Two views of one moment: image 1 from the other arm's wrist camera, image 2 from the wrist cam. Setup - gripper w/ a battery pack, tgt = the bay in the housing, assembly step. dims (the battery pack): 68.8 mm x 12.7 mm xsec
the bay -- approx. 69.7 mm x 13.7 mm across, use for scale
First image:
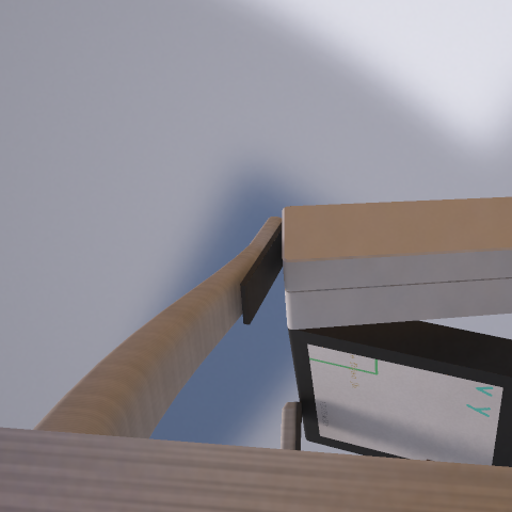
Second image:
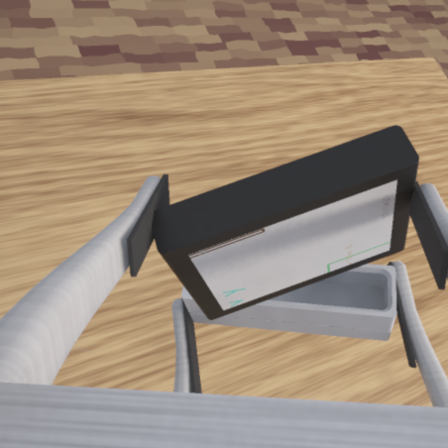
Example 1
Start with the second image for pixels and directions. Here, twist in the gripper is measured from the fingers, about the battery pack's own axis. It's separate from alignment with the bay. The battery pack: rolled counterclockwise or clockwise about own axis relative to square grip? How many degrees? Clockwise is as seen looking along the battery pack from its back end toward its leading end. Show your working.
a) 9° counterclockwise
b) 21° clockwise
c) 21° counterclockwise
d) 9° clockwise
Across its leading end, its midline runs from (203, 303) to (398, 232)
Square in the fingers, that would run from (200, 268) to (408, 268)
So it's rolled about 21° counterclockwise
Answer: c
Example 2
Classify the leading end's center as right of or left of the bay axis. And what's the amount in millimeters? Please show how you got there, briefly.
Leading end at (301, 268), bay at (288, 282)
Gap along the axis ≈ 16.2 mm
Pushed straight in, it lands at (302, 288)
Its miss has a component of 13.5 px right
Scale that way ≈ 2.82 px/mm
Offset = 13.5 / 2.82 = 4.8 mm
Answer: right, 4.8 mm
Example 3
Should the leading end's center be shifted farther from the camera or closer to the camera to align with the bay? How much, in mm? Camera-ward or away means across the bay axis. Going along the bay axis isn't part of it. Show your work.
The second image: leading end at (301, 268), bay at (288, 282)
The first image: leading end at (407, 335), bay at (430, 290)
Let g be the gap along the axis, d the offset away from the second image's camera, and s the offset to the right in the second image
s ≈ 4.8 mm
In the second image it looks 4.2 mm out along the axis: 0.41 g + 0.91 d - 0.03 s = 4.2
In the first image it looks 13.3 mm out along the axis: 0.67 g - 0.73 d + 0.12 s = 13.3
Solving: g = 16.2 mm, d = -2.5 mm
Answer: farther, 2.5 mm
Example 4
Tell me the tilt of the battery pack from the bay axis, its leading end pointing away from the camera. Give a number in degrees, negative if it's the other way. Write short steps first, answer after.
If it were straight, the battery pack would be seen about 26° from end-on
It's seen about 22° from end-on
Its back end leans 26 - 22 = 4° closer to the camera, so its leading end points farther from the camera
Answer: 4
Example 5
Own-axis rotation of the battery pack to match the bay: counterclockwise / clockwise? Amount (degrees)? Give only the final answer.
clockwise, 24°
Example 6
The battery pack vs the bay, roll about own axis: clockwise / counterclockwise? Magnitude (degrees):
counterclockwise, 24°
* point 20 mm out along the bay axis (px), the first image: (423, 337)
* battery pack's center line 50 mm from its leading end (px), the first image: (407, 439)
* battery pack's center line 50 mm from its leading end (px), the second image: (285, 196)
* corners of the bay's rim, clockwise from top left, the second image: (196, 257), (387, 272), (388, 309), (189, 291)
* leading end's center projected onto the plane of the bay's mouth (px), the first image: (412, 297)
